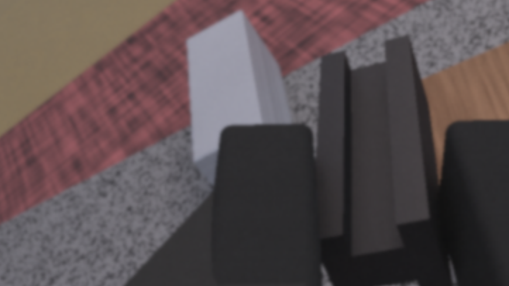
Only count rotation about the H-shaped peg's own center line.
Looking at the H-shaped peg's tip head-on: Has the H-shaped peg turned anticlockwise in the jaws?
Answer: no
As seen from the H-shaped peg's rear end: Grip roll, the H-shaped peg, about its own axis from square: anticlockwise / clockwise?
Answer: anticlockwise
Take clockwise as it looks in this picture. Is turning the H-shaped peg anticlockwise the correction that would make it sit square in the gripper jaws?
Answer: no
